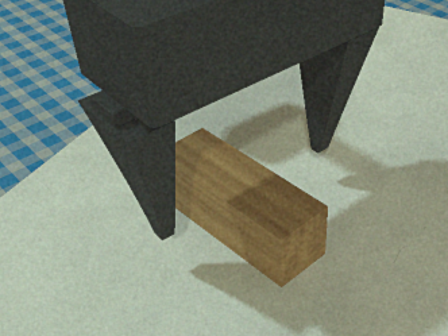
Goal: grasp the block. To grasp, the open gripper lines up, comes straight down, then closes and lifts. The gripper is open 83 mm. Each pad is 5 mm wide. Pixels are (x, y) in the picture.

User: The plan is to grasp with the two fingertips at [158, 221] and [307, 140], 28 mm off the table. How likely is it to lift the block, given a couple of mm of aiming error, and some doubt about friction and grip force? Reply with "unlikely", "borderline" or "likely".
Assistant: borderline
